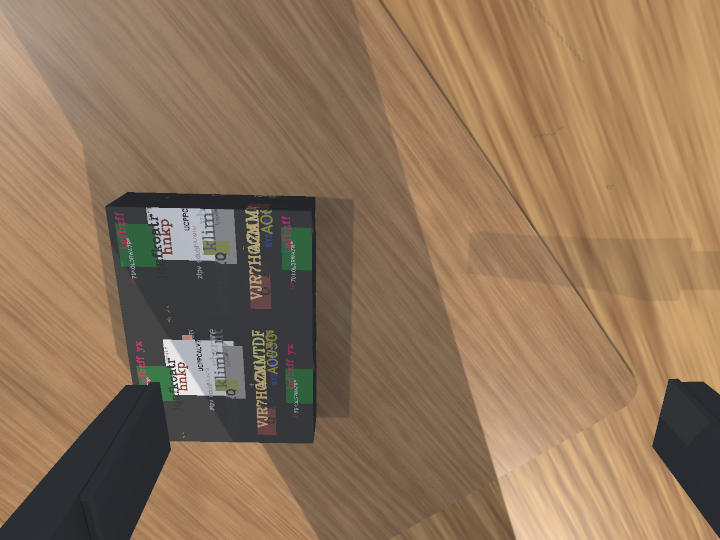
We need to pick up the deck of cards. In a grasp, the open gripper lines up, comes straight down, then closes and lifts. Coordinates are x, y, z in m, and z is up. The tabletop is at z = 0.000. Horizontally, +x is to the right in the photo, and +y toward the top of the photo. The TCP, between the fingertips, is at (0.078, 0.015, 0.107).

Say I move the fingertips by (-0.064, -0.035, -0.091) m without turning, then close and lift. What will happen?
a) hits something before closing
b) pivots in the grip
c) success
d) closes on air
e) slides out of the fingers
c

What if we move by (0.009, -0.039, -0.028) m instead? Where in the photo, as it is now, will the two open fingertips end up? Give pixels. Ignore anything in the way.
(257, 471) and (608, 468)

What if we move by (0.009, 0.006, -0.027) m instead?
(241, 317) and (644, 314)

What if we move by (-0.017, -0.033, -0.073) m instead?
(200, 360) and (476, 358)

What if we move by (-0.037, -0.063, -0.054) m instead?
(132, 473) and (417, 471)
